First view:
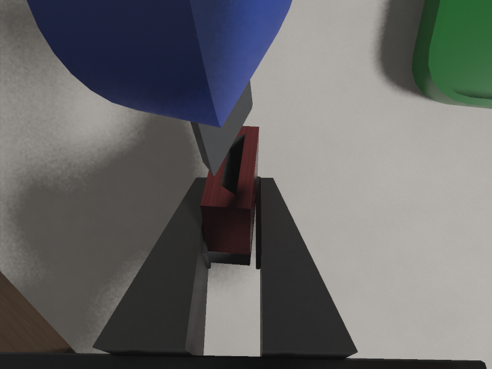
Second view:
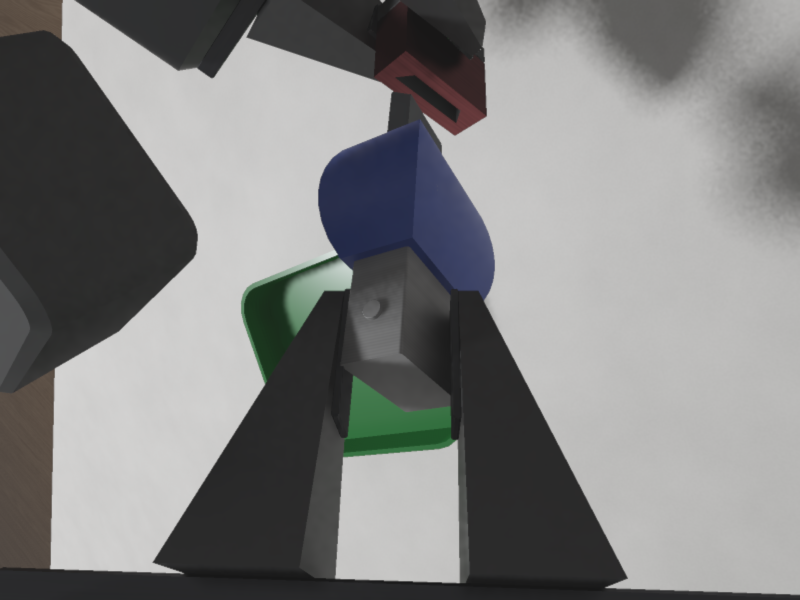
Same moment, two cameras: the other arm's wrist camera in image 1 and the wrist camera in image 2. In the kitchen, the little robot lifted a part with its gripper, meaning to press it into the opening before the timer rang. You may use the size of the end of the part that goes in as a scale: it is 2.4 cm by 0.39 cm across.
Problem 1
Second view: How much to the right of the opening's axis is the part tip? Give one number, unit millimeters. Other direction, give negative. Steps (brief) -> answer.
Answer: Tip at (420, 122), opening at (432, 97)
Gap along the axis ≈ 11.9 mm
Pushed straight in, it lands at (421, 87)
Its miss has a component of 11.6 px to the left
Scale that way ≈ 3.64 px/mm
Offset = 11.6 / 3.64 = 3.2 mm
So: -3.2

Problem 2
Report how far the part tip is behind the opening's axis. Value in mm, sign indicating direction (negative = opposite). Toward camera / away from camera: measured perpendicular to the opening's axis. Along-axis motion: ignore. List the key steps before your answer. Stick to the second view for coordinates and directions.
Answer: The second view: tip at (420, 122), opening at (432, 97)
The first view: tip at (227, 138), opening at (233, 161)
Let g be the gap along the axis, d the offset away from the second view's camera, and s the offset to the right in the second view
s ≈ -3.2 mm
In the second view it looks 6.0 mm out along the axis: 0.73 g + 0.68 d + 0.01 s = 6.0
In the first view it looks -1.1 mm across the axis (right is positive): 0.79 d - 0.61 s = -1.1
Solving: g = 11.9 mm, d = -3.9 mm
So: -3.9

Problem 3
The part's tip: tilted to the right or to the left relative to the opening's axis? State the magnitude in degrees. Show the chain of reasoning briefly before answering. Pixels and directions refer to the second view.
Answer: Tip at (420, 122)
50 mm back along its center line: (410, 279)
If it were straight, that would be at (417, 296)
The difference has a component of 6.2 px to the left
At about 4.5 px/mm, that's 6.2 / 4.5 = 1.4 mm
Its back end leans asin(1.4 / 50) = 2° that way, so its tip points to the right
So: 2° right

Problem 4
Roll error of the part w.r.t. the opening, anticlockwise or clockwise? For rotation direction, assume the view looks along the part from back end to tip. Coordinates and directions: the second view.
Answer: clockwise

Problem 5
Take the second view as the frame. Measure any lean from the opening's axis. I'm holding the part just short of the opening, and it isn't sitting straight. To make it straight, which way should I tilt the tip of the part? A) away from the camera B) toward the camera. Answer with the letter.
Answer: B
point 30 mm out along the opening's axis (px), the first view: (229, 55)
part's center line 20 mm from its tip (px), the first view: (212, 64)
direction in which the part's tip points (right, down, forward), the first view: [0.10, 0.59, 0.80]
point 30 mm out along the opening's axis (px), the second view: (431, 188)
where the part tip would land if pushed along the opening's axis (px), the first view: (229, 174)

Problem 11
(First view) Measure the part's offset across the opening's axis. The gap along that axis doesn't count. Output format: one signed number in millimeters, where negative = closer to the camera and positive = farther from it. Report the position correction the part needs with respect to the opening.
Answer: 4.9
